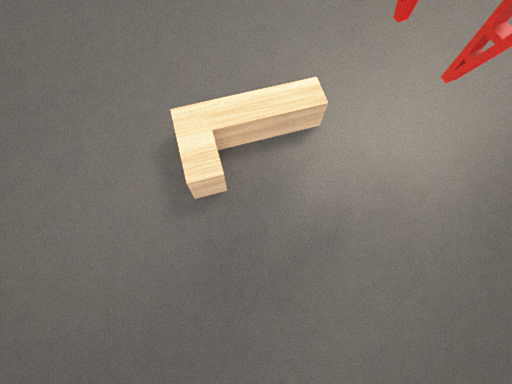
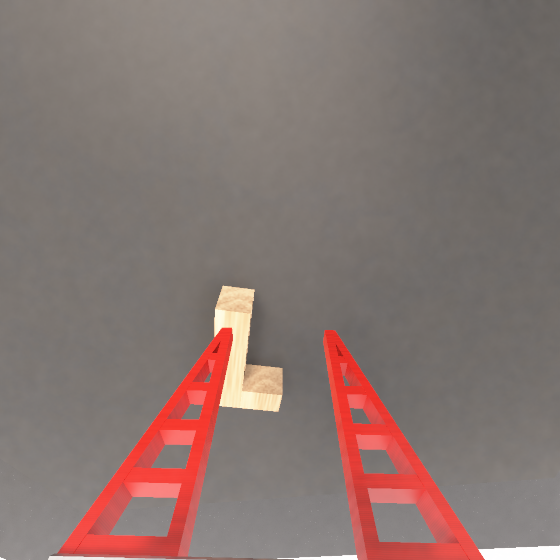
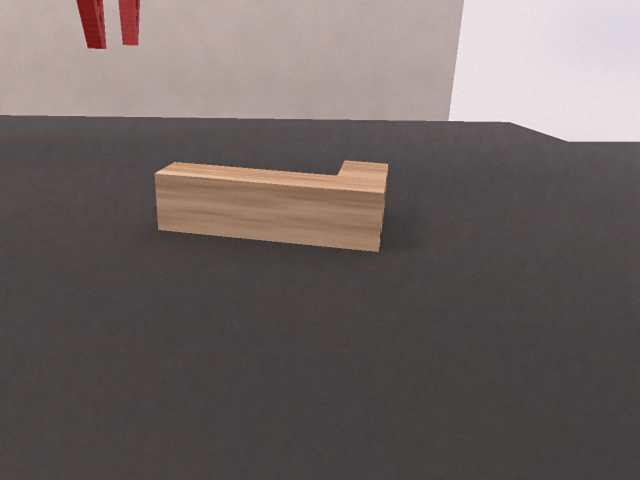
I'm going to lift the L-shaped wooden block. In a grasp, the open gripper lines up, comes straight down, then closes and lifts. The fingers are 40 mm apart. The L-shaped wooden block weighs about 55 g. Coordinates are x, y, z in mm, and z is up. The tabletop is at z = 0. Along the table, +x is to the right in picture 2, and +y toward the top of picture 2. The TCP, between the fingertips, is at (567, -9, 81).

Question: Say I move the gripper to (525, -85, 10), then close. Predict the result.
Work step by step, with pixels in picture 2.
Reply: Open fingertips: (203, 340) and (253, 342)
Their height above the table: 10 mm
Way in: clear.
The fingers overlap it by 18 mm from their tips.
Width at the pads: 23 mm
Once gripped, the pads press on it head-on.
Weight: about 55 g
Center of mass: (239, 360), 18 mm horizontally from the middle of where it's gripped
The pads can hold that.
Answer: It's held firmly, and lifts cleanly.
